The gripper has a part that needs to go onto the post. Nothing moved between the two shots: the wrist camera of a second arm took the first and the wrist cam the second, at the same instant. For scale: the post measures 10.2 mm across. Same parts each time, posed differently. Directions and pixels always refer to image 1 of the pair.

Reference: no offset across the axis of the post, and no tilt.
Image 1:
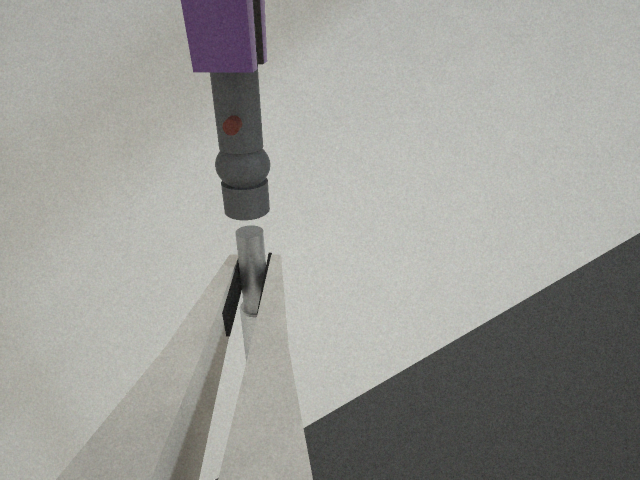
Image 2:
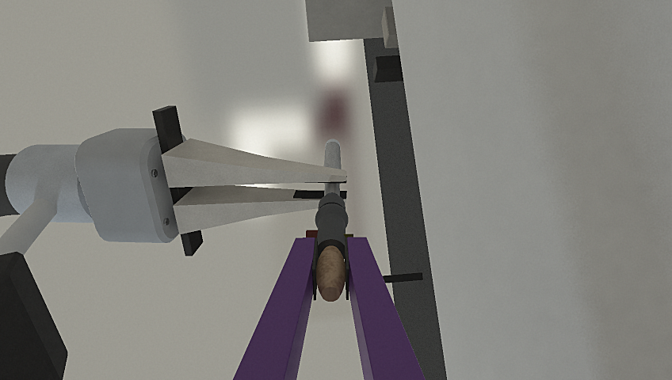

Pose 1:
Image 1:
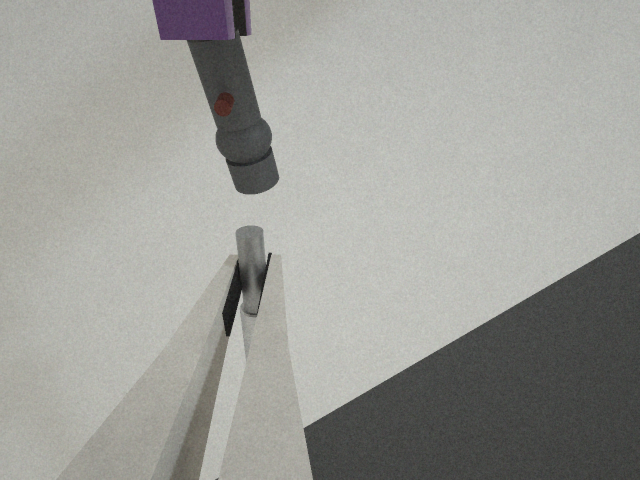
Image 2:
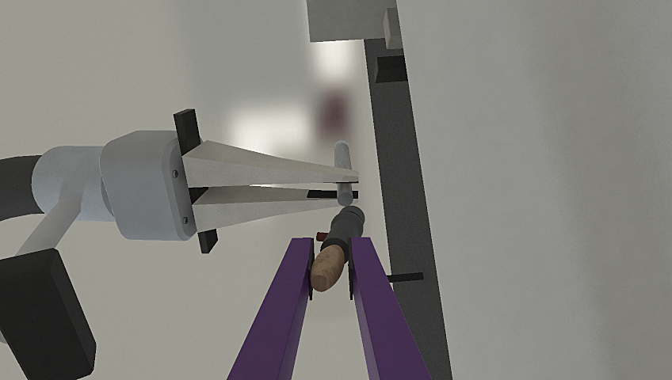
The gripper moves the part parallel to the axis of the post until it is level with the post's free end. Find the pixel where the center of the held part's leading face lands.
x=260, y=227
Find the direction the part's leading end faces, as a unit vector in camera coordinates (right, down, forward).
[0.15, 0.75, 0.65]

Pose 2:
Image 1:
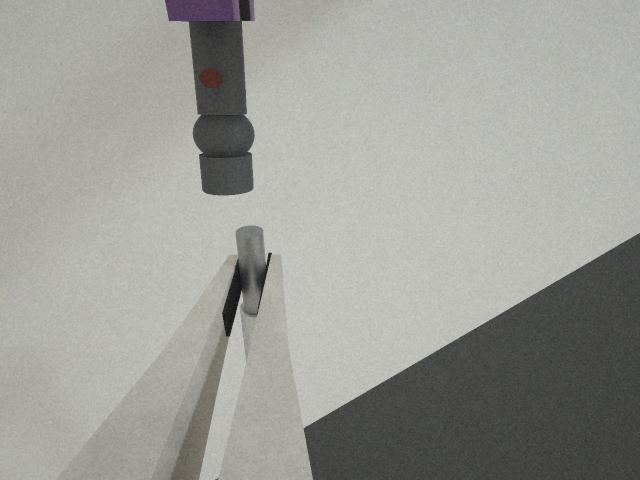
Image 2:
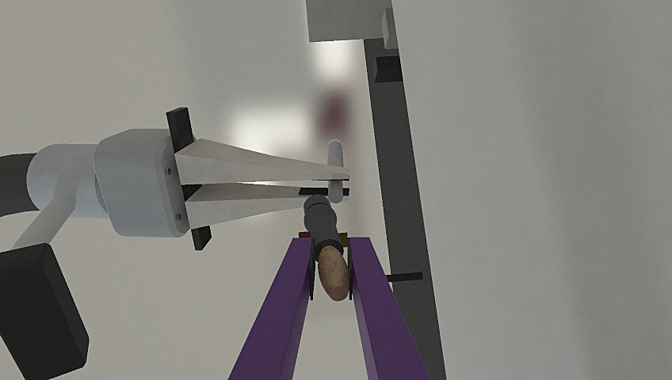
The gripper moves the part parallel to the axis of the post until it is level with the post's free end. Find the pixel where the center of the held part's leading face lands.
x=235, y=246
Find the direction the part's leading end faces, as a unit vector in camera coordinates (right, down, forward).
[0.00, 0.94, 0.34]
